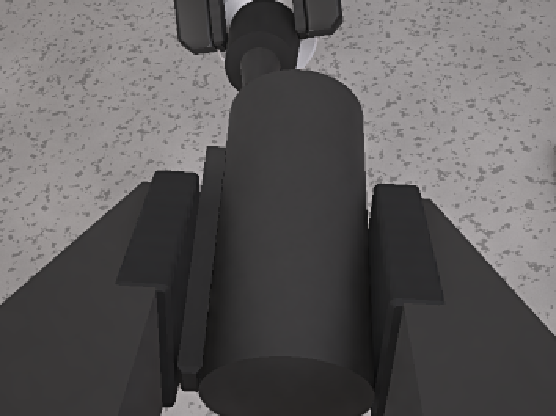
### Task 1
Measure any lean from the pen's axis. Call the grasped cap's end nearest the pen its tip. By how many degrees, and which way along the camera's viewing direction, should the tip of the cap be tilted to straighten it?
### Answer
19° away from the camera

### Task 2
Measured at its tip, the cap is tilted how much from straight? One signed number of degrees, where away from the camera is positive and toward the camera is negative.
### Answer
-19°

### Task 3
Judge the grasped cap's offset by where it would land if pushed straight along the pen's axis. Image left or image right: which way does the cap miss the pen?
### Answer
Image right

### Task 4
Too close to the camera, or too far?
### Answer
Too close.

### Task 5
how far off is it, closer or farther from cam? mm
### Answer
closer, 5.5 mm

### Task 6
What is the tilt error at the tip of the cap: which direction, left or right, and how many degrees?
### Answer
Left, 2°
